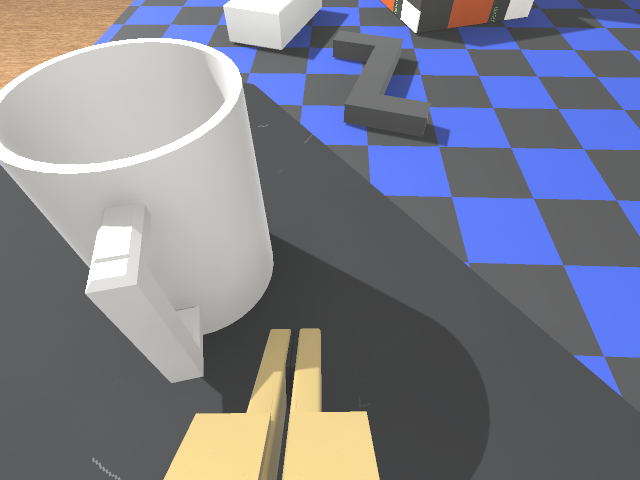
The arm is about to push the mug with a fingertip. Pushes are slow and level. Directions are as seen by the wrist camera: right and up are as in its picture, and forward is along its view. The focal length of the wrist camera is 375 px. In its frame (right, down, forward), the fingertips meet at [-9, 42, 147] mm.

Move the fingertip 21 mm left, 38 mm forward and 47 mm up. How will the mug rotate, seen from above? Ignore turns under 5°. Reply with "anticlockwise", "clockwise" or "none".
anticlockwise

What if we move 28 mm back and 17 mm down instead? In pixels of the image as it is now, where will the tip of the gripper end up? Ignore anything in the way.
[290, 425]

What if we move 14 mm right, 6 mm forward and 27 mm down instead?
[331, 407]

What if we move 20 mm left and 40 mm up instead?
[245, 245]

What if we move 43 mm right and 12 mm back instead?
[413, 355]

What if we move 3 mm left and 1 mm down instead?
[287, 348]
